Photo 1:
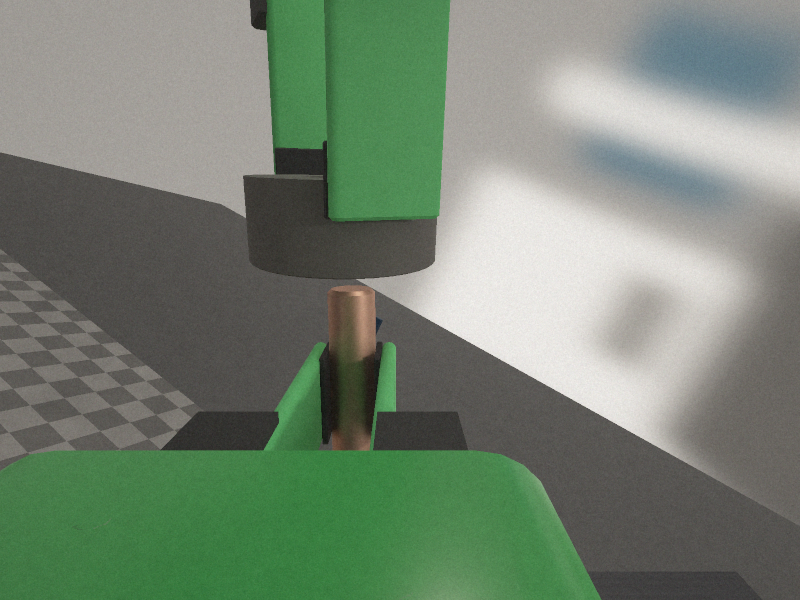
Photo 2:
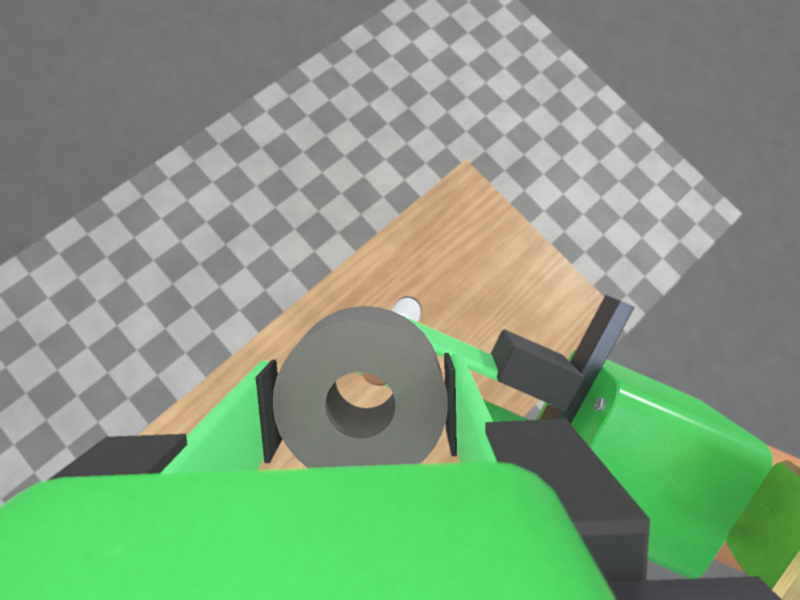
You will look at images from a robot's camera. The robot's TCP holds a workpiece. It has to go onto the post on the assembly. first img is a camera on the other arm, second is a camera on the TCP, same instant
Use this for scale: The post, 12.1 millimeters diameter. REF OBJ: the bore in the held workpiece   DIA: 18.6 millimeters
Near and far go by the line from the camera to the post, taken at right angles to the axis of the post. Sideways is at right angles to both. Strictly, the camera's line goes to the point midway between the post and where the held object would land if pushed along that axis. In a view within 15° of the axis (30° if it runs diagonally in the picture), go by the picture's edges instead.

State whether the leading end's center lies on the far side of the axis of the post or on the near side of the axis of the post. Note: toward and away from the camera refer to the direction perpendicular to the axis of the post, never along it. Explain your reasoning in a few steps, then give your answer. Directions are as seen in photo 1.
Photo 1: leading end at [344, 257], post at [351, 288]
Photo 2: leading end at [365, 379], post at [378, 369]
Let g be the gap along the axis, d the offset away from photo 1's camera, and s the offset to the right in photo 1
s ≈ -1.6 mm
In photo 1 it looks 7.9 mm out along the axis: 0.99 g + 0.16 d = 7.9
In photo 2 it looks -1.9 mm across the axis (right is positive): -0.99 d - 0.17 s = -1.9
Solving: g = 7.6 mm, d = 2.2 mm
=> far side

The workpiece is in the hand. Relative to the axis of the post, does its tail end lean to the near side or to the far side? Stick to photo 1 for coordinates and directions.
near side

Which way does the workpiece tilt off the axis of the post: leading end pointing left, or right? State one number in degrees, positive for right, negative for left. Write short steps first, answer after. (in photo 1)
Leading end at [344, 257]
10 mm back along its center line: [343, 218]
If it were straight, that would be at [343, 217]
The difference has a component of 0.6 px right
At about 4.02 px/mm, that's 0.6 / 4.02 = 0.1 mm
Its tail end leans asin(0.1 / 10) = 1° that way, so its leading end points left
=> -1
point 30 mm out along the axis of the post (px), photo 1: [348, 166]
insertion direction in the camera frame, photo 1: [0.00, 0.98, 0.18]
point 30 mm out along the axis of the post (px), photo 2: [359, 405]
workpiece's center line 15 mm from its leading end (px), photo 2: [361, 398]
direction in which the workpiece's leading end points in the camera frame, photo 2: [0.00, -0.18, 0.98]
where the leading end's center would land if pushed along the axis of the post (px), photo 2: [370, 371]
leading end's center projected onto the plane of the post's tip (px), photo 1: [345, 287]

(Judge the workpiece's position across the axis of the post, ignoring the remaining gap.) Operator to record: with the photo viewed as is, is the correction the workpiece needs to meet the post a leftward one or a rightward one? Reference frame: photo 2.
Rightward

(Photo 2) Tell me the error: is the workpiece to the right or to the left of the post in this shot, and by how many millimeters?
To the left, 1.9 millimeters

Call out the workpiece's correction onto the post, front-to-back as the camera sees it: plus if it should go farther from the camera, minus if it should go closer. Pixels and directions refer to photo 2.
-1.9 mm

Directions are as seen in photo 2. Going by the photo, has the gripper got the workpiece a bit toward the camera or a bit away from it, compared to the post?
A bit away from the camera, 1.9 mm.
